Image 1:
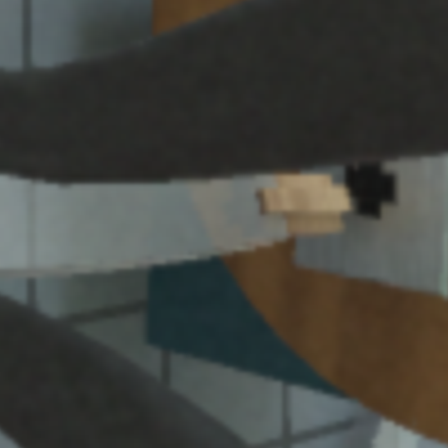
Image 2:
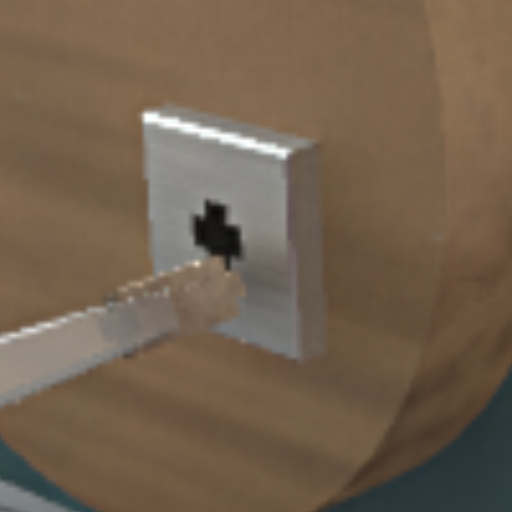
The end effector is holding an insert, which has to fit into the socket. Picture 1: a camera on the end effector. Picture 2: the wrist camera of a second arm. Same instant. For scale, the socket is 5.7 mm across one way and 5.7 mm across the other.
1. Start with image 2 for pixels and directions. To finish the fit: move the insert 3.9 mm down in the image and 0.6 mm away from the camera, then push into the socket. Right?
Not yet. That move goes the wrong way. Roll the insert 22° clockwise, as seen from its rear end. Move the insert 3.9 mm up in the image and 0.6 mm away from the camera. Then slide it straight in.
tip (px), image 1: (328, 204)
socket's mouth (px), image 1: (370, 185)
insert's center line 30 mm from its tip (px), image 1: (78, 210)
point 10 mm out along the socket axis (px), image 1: (293, 186)
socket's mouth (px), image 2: (217, 237)
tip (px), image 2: (223, 286)
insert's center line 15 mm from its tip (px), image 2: (76, 341)
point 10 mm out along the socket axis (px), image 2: (120, 269)
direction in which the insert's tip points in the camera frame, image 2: [0.73, -0.32, 0.61]
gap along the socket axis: 1.5 mm
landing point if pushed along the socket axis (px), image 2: (237, 281)
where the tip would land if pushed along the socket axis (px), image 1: (339, 204)
